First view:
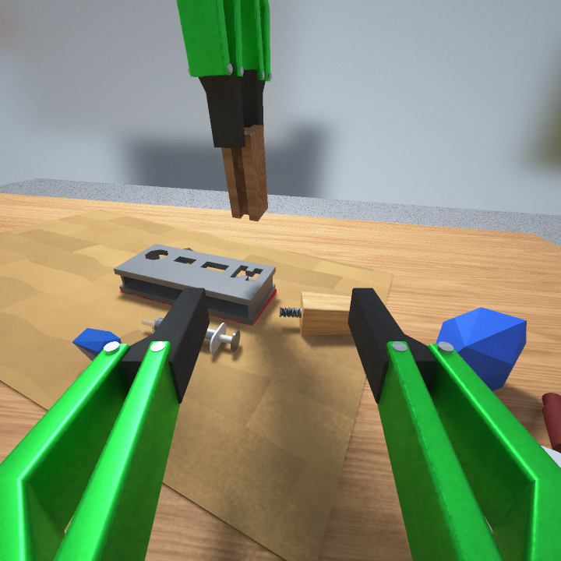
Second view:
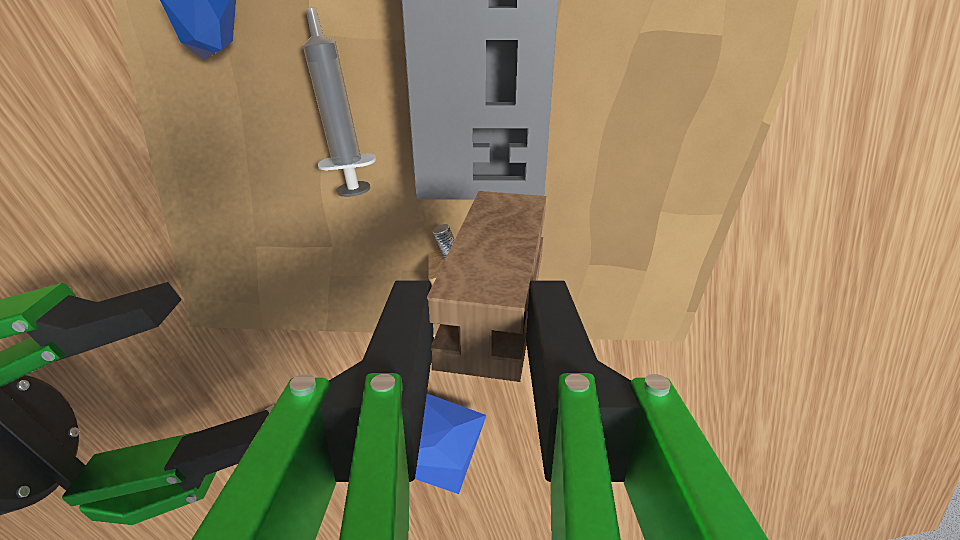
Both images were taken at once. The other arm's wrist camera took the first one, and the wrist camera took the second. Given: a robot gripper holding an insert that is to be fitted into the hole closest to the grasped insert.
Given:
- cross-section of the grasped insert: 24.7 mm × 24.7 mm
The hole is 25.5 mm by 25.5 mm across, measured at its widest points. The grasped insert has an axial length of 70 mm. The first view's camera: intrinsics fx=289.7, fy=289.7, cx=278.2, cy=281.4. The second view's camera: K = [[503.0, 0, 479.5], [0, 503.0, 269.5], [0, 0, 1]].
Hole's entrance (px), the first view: [247, 273]
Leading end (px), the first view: [250, 213]
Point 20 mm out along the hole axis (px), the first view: [246, 255]
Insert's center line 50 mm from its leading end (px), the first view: [244, 156]
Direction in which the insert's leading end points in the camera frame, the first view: [0.03, 0.73, 0.68]
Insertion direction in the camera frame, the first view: [-0.02, 0.84, 0.54]
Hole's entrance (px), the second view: [499, 155]
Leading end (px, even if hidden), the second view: [511, 223]
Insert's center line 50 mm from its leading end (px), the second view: [488, 299]
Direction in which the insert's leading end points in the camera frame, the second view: [0.19, -0.52, 0.83]
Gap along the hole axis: 62.8 mm
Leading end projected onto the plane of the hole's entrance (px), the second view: [504, 165]
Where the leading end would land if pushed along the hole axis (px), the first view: [252, 272]
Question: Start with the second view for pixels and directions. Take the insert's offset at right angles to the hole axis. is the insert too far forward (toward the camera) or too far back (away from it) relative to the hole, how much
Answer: too far back, 5.3 mm
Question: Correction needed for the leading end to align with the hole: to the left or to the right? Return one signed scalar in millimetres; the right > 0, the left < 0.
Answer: -1.9
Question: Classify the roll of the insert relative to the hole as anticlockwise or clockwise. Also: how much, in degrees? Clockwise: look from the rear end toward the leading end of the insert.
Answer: 0°
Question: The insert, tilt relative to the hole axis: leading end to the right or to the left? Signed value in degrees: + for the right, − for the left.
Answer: 11
